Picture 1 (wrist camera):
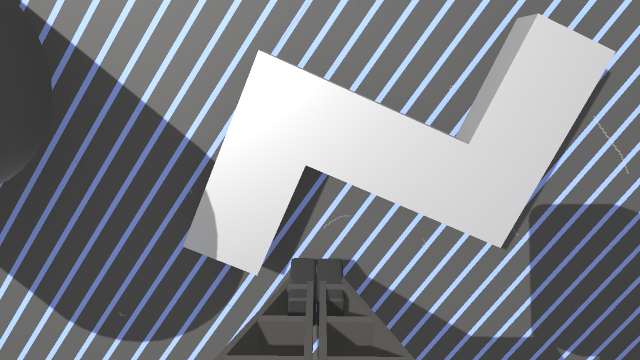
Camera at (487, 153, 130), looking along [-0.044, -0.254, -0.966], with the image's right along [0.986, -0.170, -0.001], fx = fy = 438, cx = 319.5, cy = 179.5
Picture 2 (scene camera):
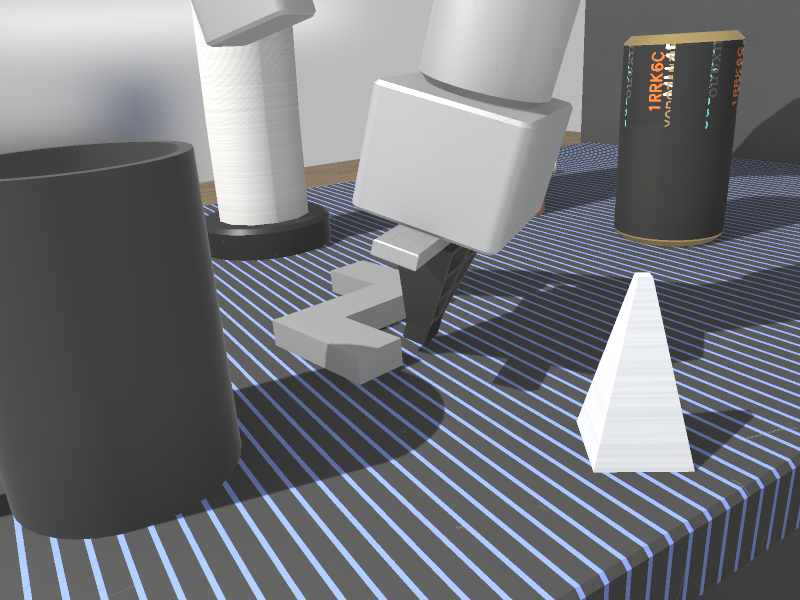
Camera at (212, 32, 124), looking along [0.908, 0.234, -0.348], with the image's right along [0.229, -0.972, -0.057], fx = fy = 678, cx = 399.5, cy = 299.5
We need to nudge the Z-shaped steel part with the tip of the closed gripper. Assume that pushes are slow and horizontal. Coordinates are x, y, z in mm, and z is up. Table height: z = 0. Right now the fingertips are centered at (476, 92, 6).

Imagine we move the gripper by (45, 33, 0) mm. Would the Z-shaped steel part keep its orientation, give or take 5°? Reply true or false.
false
